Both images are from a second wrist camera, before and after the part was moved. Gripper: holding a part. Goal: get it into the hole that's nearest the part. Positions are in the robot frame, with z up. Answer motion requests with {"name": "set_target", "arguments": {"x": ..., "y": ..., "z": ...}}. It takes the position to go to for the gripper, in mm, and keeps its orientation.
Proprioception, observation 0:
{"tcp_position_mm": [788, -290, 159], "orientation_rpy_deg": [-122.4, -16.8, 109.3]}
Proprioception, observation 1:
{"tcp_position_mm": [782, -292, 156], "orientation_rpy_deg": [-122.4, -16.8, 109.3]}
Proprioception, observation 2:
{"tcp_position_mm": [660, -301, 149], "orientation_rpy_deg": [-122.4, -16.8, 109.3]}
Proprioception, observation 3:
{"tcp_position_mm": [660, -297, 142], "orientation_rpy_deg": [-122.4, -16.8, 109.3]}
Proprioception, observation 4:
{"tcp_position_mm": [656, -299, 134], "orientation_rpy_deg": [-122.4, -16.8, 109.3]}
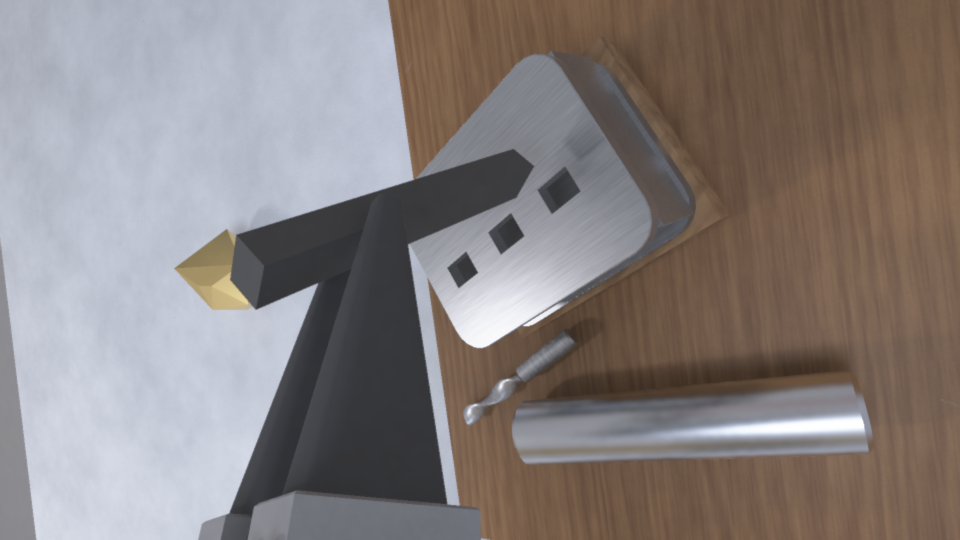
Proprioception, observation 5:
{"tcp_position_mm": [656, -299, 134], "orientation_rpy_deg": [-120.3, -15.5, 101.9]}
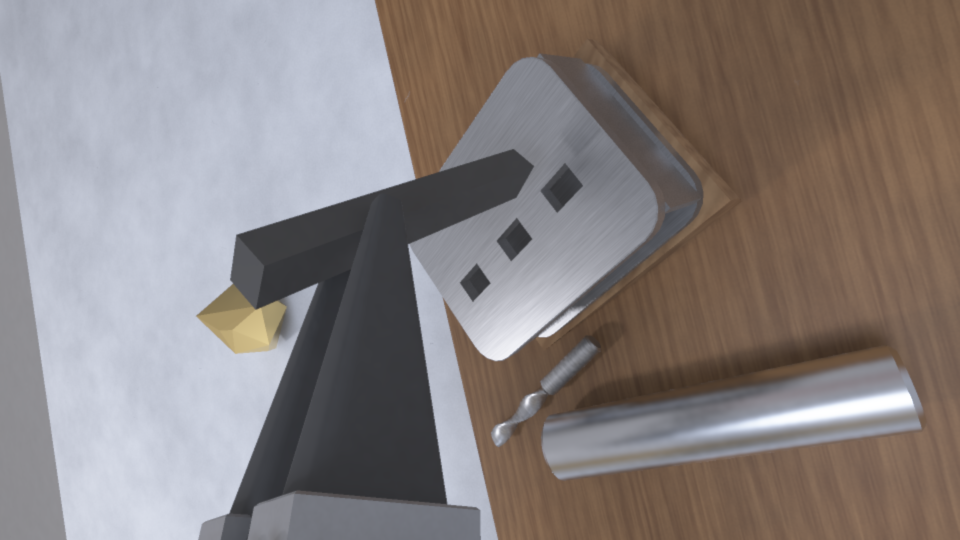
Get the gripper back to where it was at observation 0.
{"name": "set_target", "arguments": {"x": 788, "y": -290, "z": 159}}
